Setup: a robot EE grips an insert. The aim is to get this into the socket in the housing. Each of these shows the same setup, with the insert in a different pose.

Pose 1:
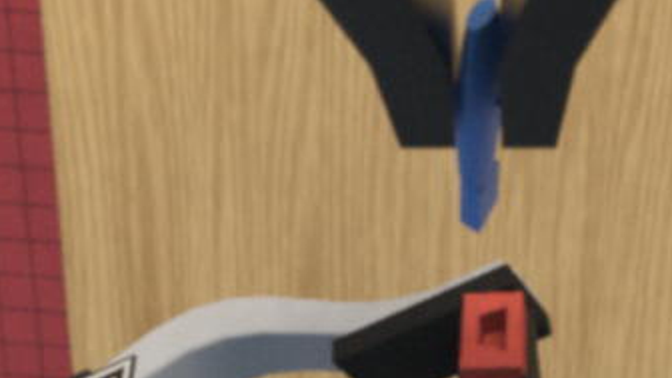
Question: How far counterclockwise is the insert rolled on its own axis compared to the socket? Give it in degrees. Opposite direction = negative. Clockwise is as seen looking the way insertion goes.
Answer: -20.4
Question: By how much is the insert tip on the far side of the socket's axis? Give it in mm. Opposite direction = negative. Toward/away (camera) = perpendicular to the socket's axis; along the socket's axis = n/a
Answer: +4.1
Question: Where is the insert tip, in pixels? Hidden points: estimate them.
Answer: [477, 214]
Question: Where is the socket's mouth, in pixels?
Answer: [492, 328]

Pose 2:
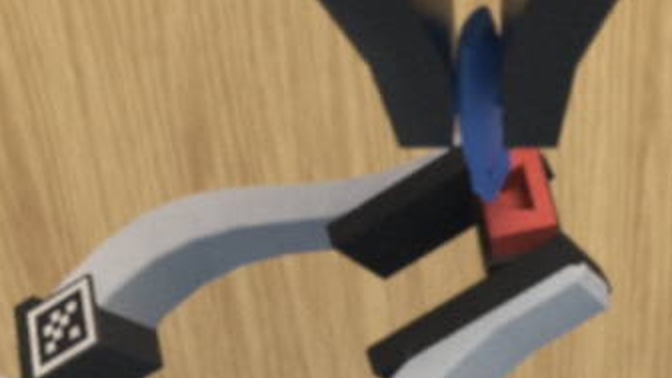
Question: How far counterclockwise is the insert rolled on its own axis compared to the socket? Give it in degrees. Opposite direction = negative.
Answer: -36.0
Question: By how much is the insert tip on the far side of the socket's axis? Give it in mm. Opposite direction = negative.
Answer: +1.4
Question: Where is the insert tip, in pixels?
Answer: [491, 181]
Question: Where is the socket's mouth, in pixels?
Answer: [514, 188]

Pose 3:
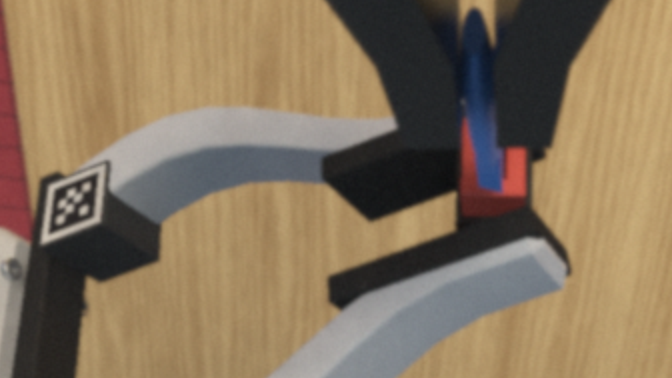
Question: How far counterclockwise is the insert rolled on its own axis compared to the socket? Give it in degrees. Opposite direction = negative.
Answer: 0.0
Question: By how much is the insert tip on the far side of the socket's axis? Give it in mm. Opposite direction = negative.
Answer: -5.7
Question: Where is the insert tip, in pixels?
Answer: [491, 172]
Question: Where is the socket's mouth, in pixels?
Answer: [493, 155]
